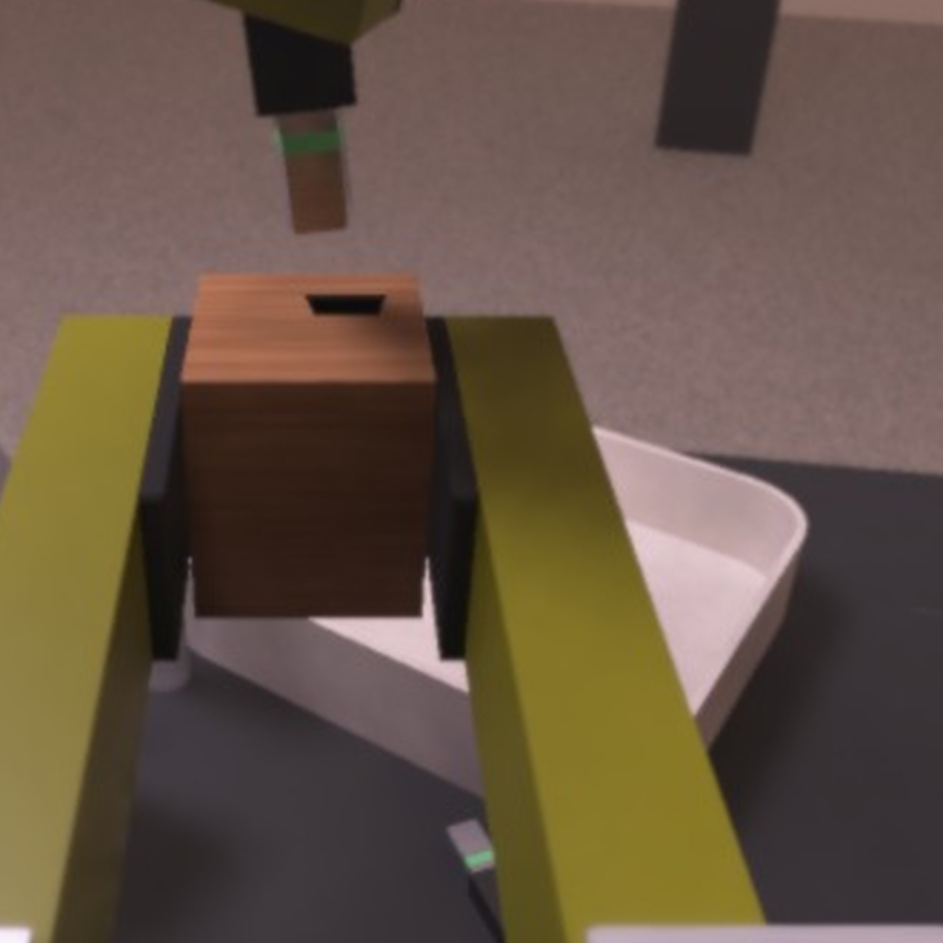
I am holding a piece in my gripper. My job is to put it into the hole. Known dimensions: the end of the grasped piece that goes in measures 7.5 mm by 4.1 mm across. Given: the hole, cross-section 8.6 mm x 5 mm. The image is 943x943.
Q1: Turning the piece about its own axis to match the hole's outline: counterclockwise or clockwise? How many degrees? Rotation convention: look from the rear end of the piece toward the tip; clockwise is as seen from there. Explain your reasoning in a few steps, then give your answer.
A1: Across its tip, its midline runs from (286, 227) to (353, 219)
Matched to the hole, that would run from (286, 226) to (353, 220)
So it's rolled about 2° counterclockwise
Final answer: Clockwise, 2°

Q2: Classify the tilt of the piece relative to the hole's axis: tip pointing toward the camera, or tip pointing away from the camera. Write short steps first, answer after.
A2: Tip at (320, 223)
10 mm back along its center line: (310, 138)
If it were straight, that would be at (320, 133)
The difference has a component of 3.5 px toward the camera
At about 2.88 px/mm, that's 3.5 / 2.88 = 1.2 mm
Its rear end leans asin(1.2 / 10) = 7° that way, so its tip points away from the camera
Final answer: Away

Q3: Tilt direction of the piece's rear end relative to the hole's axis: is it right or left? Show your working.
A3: Tip at (320, 223)
10 mm back along its center line: (310, 138)
If it were straight, that would be at (320, 133)
The difference has a component of 10.2 px left
At about 9.54 px/mm, that's 10.2 / 9.54 = 1.1 mm
Its rear end leans asin(1.1 / 10) = 6° that way, so its tip points right
Final answer: Left

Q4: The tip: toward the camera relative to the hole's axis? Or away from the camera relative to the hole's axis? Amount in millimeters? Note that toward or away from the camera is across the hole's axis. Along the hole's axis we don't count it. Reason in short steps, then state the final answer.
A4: Tip at (320, 223), hole at (345, 304)
Gap along the axis ≈ 8.6 mm
Pushed straight in, it lands at (319, 295)
Its miss has a component of 8.8 px away from the camera
Scale that way ≈ 3.73 px/mm
Offset = 8.8 / 3.73 = 2.4 mm
Final answer: Away, 2.4 mm

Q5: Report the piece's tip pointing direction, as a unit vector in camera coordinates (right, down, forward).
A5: [0.11, 0.80, 0.59]

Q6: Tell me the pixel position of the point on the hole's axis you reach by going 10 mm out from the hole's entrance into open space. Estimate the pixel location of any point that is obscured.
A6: (347, 219)

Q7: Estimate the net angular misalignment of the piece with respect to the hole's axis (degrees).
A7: 9°
